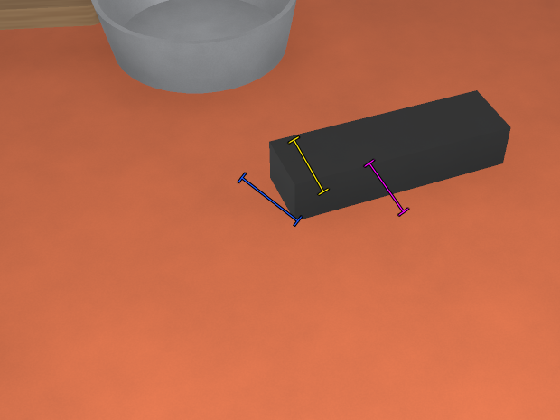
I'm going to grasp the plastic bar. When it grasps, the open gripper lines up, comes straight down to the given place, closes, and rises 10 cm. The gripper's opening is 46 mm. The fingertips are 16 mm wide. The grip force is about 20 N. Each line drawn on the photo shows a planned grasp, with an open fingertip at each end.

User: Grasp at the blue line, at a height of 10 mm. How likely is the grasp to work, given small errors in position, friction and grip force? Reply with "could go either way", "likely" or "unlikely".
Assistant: unlikely
